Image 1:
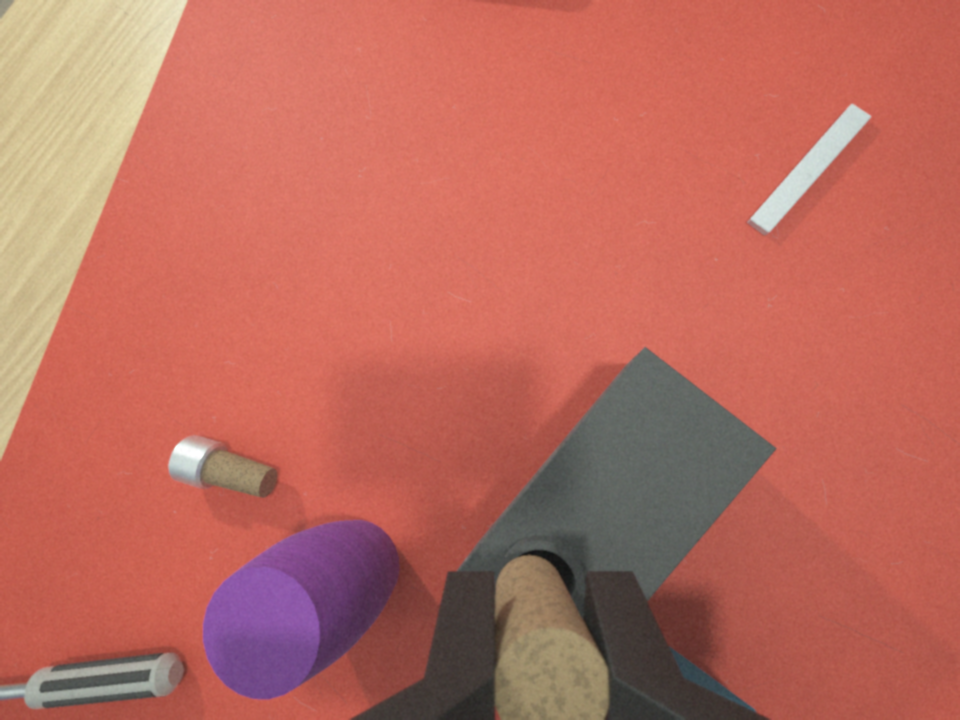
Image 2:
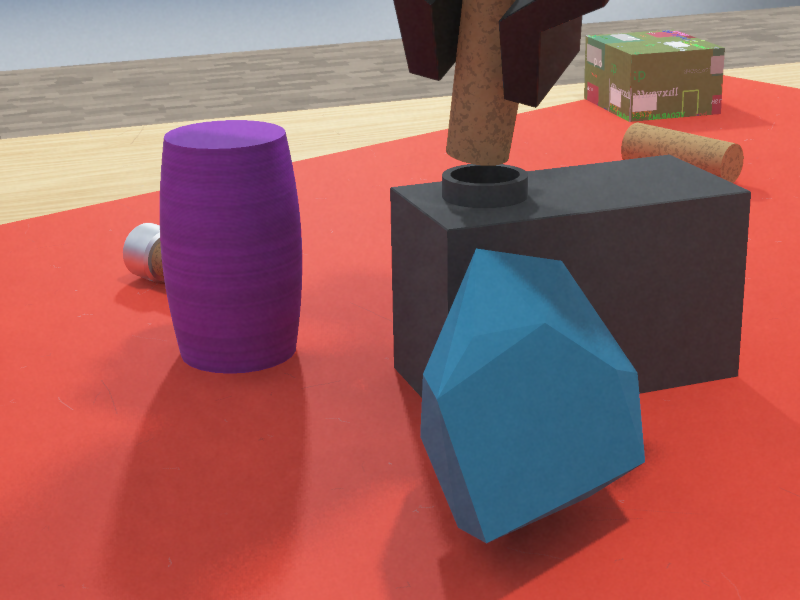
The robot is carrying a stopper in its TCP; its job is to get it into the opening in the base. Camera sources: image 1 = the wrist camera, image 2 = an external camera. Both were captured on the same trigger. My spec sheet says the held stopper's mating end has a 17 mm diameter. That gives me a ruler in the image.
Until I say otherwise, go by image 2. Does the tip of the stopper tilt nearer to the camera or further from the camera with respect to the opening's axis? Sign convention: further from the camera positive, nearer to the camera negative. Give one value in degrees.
4
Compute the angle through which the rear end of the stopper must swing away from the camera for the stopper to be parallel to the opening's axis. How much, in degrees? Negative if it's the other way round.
4
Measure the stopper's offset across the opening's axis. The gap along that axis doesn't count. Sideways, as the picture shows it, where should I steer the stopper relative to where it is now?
Further right
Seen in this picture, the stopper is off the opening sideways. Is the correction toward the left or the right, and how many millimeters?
Toward the right, 2 mm
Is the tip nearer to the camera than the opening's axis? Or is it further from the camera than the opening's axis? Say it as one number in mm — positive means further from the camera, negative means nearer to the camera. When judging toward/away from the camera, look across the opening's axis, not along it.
1
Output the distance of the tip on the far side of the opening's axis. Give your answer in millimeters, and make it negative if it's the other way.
1
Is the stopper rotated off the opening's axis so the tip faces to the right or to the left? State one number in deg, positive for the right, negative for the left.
-8
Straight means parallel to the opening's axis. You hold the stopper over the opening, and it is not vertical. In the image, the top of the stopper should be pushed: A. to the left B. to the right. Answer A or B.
A
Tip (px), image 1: (529, 590)
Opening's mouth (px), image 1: (540, 585)
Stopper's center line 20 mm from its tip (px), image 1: (536, 622)
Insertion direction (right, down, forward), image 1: [0.16, 0.10, 0.98]
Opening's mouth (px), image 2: (485, 174)
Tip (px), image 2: (477, 154)
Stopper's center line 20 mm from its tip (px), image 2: (488, 77)
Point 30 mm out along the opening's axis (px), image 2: (485, 54)
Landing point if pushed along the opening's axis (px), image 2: (477, 172)
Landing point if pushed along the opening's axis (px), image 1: (530, 583)
